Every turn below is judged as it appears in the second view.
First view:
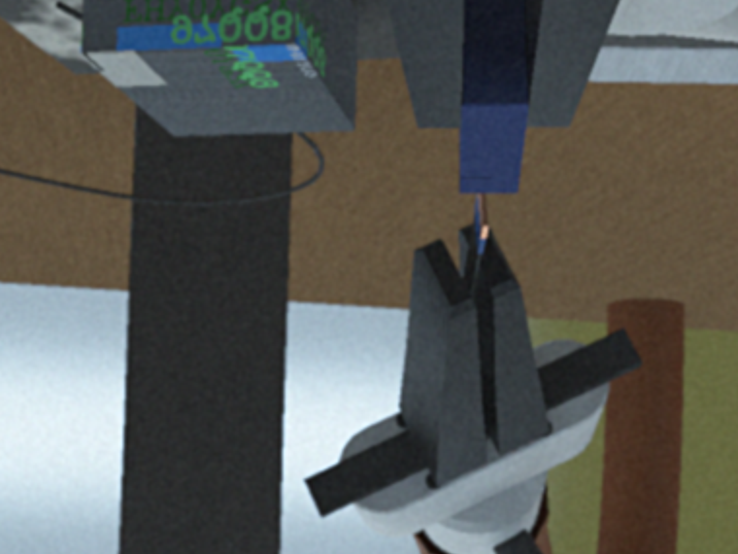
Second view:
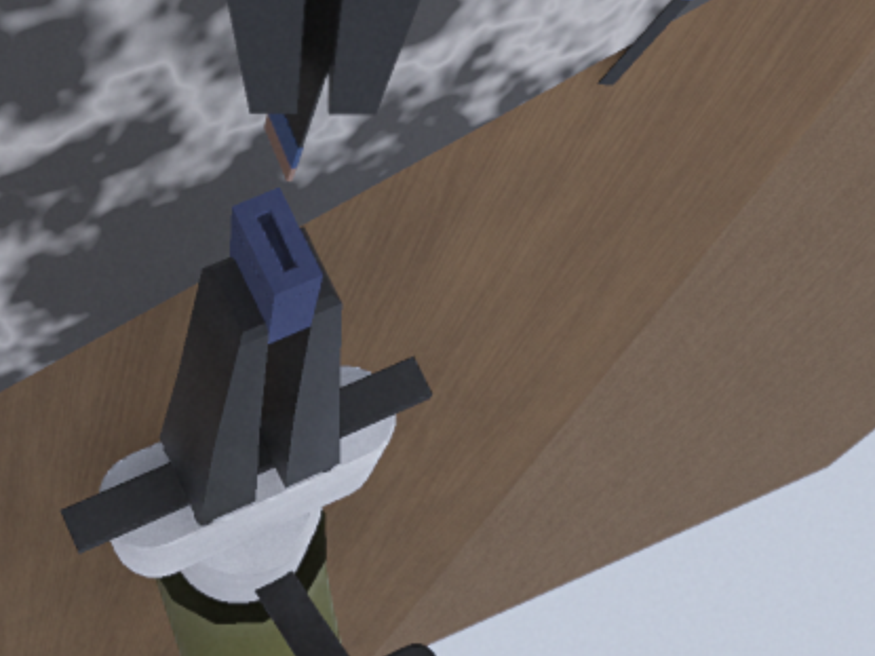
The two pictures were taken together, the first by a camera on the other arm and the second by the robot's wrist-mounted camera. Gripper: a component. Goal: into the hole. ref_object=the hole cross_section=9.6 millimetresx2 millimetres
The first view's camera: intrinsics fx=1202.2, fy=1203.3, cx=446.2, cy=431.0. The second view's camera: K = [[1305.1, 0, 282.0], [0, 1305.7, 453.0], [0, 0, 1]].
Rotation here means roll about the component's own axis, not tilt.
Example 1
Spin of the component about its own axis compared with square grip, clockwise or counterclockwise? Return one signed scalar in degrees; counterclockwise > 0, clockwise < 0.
22
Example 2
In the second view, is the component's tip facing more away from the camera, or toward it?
away
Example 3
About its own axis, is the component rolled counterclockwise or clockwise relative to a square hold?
counterclockwise
